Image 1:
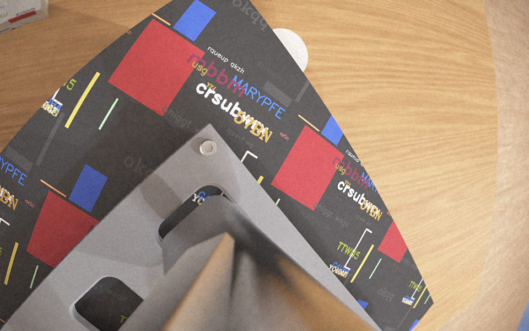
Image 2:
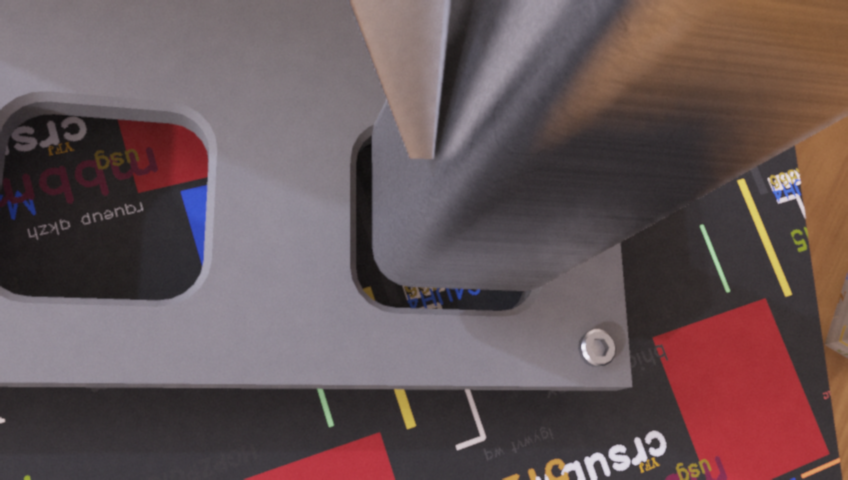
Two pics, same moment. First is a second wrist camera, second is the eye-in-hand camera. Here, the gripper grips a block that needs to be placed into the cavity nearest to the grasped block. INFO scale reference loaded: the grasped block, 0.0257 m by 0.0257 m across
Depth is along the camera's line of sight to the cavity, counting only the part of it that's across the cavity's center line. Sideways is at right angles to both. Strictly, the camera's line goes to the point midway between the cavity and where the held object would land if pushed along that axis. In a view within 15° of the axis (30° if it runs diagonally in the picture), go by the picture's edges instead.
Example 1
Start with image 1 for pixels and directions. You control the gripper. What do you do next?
It's lined up and straight, so guide it straight in.
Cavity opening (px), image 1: (207, 234)
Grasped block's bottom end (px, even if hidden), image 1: (214, 245)
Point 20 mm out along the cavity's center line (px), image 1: (220, 259)
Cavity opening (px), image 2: (448, 217)
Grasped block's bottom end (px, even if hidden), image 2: (464, 197)
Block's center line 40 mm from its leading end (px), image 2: (591, 64)
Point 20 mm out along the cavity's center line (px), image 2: (492, 171)
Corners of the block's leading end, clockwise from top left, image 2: (375, 106), (543, 121), (553, 288), (376, 282)
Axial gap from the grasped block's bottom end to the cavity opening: 9 mm
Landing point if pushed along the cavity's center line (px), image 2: (445, 217)
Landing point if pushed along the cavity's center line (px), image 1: (208, 235)
